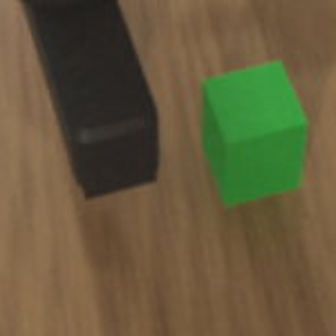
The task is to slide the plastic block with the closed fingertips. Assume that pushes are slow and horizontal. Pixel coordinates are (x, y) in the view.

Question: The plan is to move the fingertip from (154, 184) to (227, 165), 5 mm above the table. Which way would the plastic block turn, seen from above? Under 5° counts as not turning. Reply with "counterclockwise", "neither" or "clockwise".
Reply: neither
